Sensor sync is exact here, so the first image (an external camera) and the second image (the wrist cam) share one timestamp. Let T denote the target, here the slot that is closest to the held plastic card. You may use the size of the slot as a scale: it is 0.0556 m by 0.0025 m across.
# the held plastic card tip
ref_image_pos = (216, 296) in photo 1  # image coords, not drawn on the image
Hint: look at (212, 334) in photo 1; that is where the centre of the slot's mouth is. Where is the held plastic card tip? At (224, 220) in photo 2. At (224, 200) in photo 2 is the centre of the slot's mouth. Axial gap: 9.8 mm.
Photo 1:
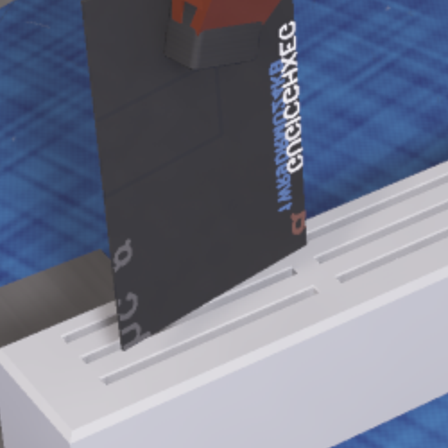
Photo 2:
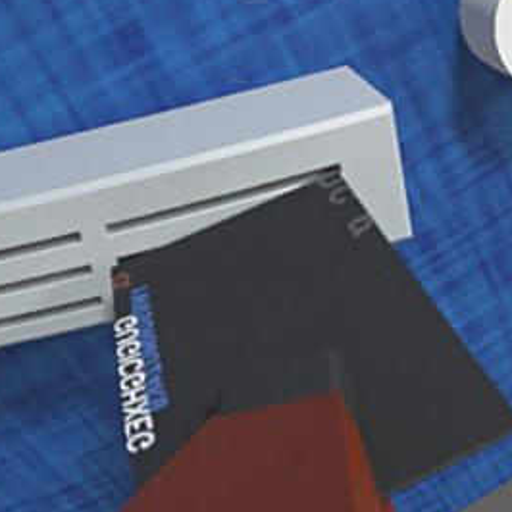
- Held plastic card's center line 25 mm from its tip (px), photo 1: (208, 203)
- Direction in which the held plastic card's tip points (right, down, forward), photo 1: [0.08, 0.82, 0.57]
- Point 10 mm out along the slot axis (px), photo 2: (232, 218)
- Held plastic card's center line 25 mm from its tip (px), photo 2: (245, 280)
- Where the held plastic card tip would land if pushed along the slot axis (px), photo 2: (217, 202)
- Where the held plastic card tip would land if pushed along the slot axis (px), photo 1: (218, 331)

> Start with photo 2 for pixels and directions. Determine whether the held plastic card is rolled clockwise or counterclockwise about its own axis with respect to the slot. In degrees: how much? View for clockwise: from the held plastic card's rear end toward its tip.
10° counterclockwise

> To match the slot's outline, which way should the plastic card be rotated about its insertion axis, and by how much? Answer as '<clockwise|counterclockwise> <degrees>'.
clockwise 10

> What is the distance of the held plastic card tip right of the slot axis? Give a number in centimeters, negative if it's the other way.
-0.18

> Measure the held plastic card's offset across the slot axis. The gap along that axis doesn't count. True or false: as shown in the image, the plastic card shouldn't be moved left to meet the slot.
True

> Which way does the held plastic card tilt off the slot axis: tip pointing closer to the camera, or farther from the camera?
Closer

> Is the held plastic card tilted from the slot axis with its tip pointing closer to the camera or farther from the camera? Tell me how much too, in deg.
2° closer

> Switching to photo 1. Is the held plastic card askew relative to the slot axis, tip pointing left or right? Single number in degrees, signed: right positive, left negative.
1

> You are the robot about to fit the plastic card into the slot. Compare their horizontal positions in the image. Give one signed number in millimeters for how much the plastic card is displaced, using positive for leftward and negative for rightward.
-1.5 mm
